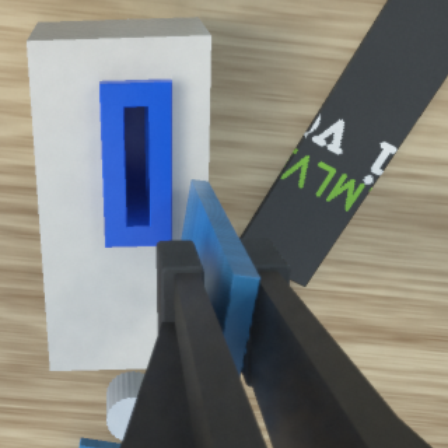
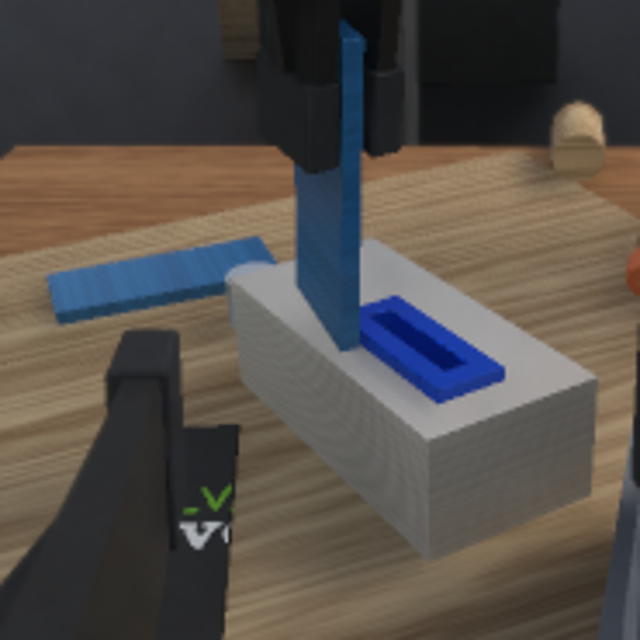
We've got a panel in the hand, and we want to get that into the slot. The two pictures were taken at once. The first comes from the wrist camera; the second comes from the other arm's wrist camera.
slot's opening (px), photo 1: [137, 168]
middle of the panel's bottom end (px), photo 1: [190, 236]
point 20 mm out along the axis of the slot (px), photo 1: [139, 196]
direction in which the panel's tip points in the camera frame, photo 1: [0.00, -0.29, 0.96]
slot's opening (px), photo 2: [416, 338]
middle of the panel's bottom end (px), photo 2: [326, 316]
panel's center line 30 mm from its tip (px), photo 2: [326, 203]
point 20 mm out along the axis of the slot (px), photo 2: [414, 258]
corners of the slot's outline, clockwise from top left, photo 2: [368, 315], [390, 309], [467, 362], [444, 370]
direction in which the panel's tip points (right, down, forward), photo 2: [0.03, 0.83, 0.55]
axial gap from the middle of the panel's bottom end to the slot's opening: 1.8 mm
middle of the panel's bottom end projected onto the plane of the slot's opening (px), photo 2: [326, 323]
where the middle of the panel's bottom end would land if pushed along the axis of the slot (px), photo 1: [189, 233]
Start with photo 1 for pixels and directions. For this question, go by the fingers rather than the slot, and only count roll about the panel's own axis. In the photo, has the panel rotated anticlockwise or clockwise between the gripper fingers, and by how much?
It has rotated 9° clockwise between the fingers.
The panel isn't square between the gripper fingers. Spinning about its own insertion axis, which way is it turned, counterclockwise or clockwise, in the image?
clockwise
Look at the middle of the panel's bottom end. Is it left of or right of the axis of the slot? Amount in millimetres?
right, 10.3 mm
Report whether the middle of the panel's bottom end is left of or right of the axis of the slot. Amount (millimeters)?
right, 10.3 mm
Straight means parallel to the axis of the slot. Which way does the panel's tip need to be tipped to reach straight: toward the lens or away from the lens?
Toward the lens, by 6°.
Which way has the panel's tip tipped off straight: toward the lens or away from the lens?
Away from the lens, by 6°.
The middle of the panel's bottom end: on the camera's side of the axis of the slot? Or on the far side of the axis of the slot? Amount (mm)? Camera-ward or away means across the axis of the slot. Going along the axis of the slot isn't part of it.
far side, 19.7 mm
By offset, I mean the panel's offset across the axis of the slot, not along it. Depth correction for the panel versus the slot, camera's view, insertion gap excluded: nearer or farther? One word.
nearer
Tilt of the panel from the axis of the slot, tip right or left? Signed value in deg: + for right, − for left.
-1
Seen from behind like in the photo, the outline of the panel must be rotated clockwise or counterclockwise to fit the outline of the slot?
counterclockwise
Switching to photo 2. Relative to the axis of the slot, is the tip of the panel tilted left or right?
left
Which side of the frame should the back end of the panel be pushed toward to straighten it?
Left
